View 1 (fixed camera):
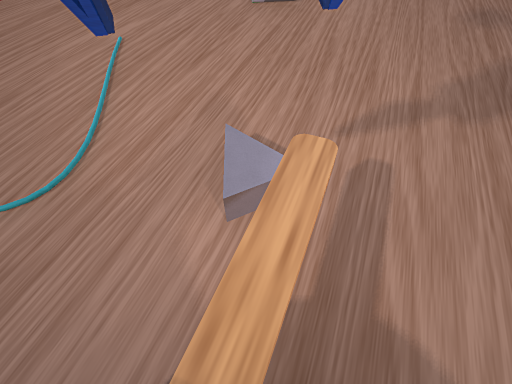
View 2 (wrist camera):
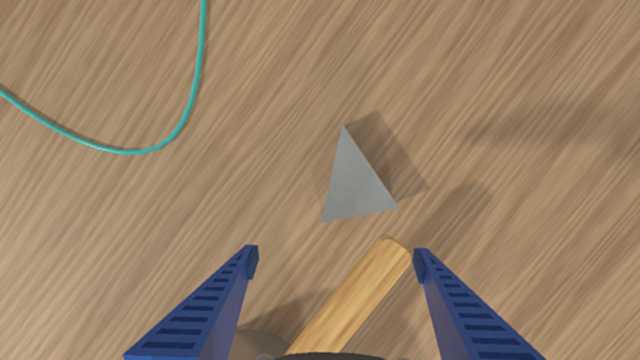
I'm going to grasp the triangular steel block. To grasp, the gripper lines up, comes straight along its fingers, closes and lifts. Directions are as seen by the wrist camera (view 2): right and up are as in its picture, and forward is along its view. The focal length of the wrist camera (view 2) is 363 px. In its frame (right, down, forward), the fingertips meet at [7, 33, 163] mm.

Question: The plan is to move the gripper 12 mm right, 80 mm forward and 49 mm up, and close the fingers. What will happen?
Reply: The fingers miss it, and close on air.

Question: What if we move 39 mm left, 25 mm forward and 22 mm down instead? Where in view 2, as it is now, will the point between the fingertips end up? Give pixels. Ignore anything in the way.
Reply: [257, 286]

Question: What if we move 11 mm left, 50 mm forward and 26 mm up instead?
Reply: [313, 191]

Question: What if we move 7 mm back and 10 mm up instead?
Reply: [335, 233]

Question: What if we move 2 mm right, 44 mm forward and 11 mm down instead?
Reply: [336, 257]

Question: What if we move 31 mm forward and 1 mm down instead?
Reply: [332, 243]

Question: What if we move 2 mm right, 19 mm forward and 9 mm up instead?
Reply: [337, 227]

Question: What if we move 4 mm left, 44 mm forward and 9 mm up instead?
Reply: [324, 221]

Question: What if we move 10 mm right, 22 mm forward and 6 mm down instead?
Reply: [353, 256]
